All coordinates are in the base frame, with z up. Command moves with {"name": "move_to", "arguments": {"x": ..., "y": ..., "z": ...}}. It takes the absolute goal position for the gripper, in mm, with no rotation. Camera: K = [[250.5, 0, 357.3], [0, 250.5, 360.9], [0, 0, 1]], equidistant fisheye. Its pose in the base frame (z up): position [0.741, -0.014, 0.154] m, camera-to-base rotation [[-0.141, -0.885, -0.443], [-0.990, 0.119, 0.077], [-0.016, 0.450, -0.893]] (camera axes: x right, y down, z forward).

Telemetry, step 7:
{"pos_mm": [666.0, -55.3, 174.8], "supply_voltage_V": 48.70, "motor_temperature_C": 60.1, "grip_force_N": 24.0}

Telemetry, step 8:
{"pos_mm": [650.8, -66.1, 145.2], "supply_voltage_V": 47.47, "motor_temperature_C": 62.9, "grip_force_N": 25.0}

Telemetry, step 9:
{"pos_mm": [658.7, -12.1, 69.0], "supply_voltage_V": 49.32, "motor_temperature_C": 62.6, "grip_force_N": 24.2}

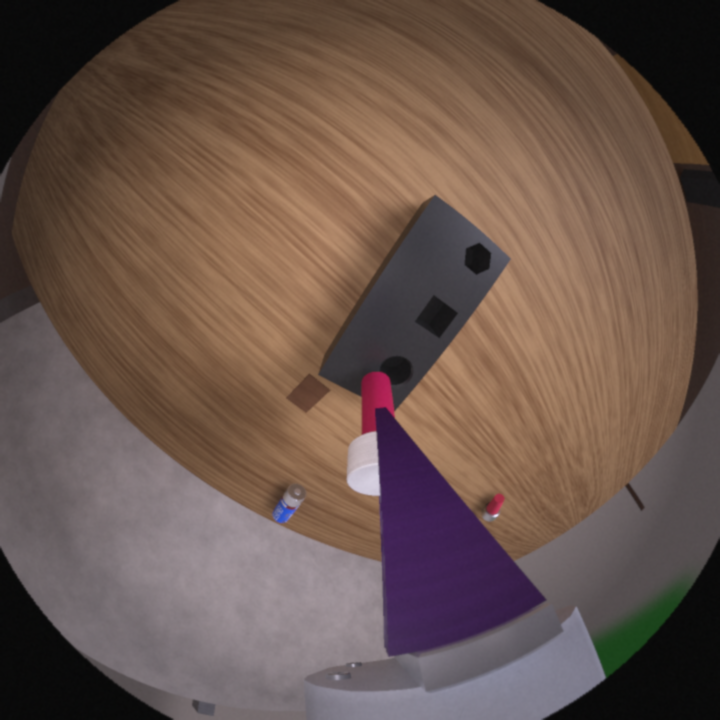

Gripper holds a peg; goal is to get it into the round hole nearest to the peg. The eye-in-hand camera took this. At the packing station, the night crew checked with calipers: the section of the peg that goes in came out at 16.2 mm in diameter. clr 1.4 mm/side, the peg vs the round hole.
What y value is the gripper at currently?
-12.1

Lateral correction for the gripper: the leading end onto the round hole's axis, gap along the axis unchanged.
{"name": "move_to", "arguments": {"x": 660.6, "y": -24.2, "z": 69.0}}
